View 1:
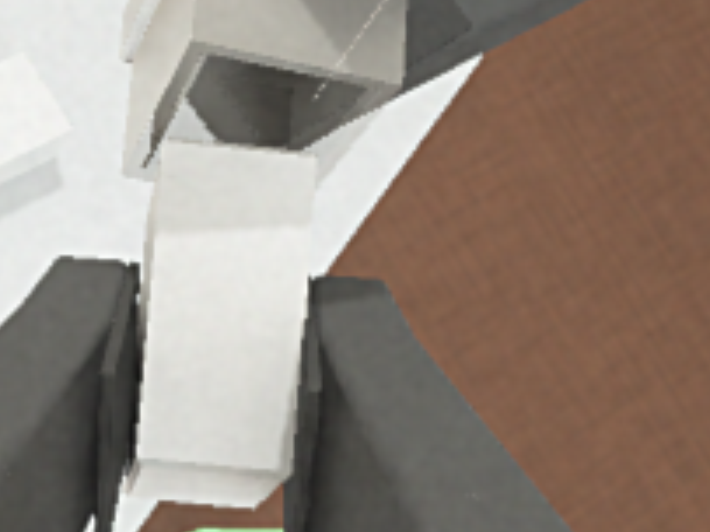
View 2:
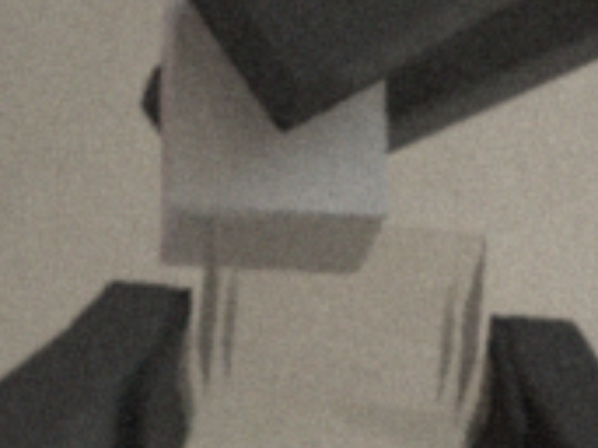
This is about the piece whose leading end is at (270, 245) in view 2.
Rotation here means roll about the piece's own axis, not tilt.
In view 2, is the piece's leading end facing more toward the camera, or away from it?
Toward

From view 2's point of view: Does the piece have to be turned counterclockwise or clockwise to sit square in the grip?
Clockwise
